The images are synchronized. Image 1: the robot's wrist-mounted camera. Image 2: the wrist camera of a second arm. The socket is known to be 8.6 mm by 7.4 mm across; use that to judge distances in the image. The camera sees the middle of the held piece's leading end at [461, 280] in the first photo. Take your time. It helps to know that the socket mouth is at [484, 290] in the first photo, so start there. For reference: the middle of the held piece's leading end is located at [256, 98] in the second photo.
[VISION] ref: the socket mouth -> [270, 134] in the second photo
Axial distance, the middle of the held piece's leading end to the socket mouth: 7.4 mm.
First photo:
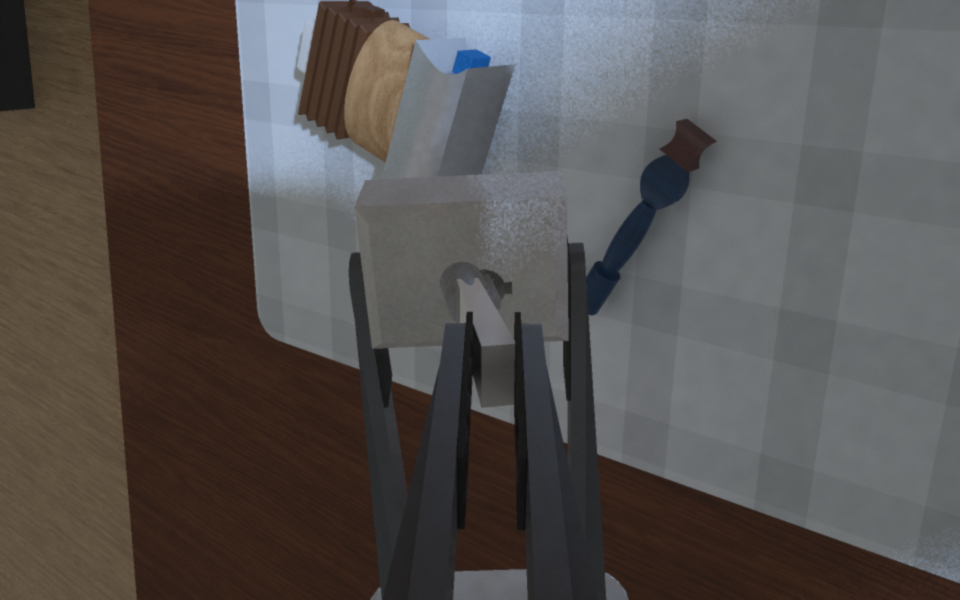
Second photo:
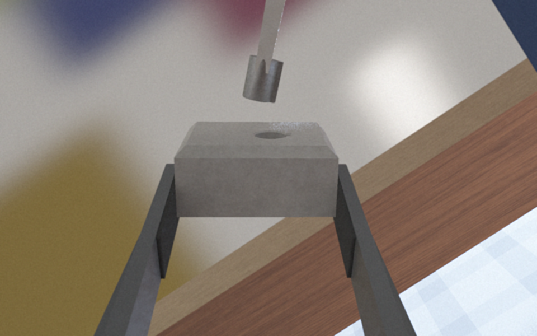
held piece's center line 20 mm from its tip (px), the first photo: [482, 336]
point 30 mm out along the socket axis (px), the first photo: [480, 381]
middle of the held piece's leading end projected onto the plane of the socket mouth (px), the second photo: [256, 129]
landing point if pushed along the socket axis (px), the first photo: [462, 262]

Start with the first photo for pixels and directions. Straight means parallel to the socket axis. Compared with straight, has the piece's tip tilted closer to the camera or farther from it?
Farther from the camera.

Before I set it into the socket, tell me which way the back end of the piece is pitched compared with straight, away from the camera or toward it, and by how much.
Toward the camera by 2°

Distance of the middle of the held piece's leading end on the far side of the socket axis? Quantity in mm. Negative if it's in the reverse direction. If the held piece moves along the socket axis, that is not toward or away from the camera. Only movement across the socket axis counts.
-5

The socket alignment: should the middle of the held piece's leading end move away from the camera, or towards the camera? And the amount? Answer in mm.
5 mm away

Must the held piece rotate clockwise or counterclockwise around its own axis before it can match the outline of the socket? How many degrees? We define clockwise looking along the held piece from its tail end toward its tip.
3 degrees counterclockwise

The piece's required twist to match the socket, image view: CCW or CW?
CCW

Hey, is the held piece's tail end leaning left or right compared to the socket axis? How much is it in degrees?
11 degrees right

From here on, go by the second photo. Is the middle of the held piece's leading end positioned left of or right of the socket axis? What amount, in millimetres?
3 mm left

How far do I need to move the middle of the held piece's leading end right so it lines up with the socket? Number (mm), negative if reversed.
3

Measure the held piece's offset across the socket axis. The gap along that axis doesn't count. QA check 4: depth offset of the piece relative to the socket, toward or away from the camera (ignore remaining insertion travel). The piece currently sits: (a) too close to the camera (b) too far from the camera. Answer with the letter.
b

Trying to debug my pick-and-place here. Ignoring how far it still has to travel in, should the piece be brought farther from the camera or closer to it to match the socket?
Closer

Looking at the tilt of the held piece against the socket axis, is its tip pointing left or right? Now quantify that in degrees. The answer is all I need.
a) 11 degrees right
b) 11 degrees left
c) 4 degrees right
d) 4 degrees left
b

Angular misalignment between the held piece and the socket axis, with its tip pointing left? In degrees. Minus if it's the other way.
11
